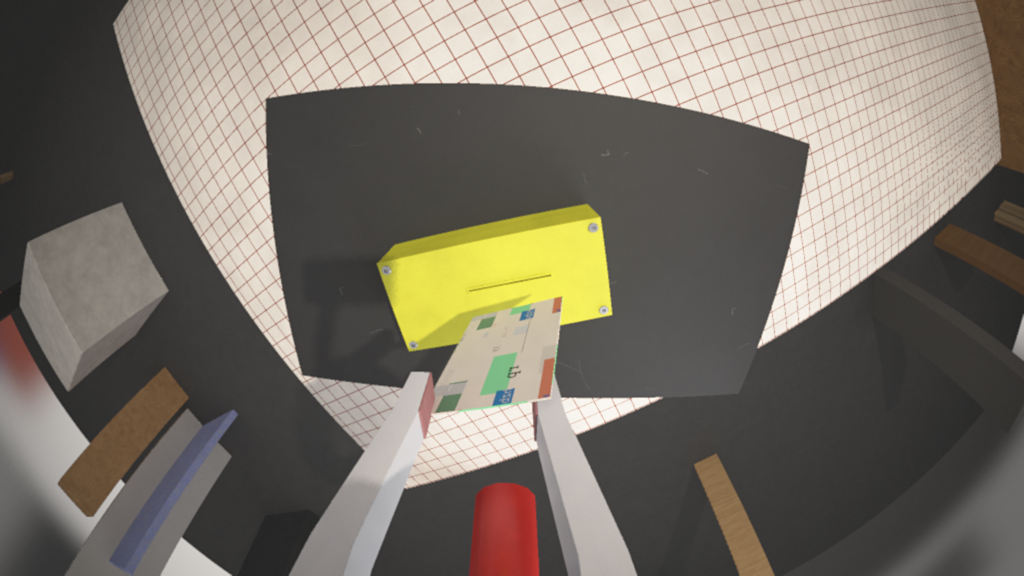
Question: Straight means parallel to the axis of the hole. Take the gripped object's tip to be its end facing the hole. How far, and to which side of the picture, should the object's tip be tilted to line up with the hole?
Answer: 10° to the left
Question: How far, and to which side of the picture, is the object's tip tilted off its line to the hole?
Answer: 10° to the right
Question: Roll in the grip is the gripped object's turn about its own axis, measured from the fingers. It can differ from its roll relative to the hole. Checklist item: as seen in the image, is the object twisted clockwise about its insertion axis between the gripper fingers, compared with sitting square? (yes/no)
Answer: No
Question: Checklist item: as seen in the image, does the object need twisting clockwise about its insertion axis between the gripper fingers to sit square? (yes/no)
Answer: Yes
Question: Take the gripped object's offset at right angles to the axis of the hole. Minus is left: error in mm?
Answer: 4.1 mm
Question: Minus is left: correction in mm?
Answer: -4.1 mm
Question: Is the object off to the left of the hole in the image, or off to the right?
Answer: It's off to the right.
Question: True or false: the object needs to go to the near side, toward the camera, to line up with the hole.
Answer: True
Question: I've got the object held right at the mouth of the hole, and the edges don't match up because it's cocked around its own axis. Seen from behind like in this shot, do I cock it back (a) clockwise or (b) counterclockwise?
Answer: a
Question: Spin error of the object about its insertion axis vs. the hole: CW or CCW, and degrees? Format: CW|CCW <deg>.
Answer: CCW 7
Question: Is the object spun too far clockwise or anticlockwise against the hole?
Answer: anticlockwise
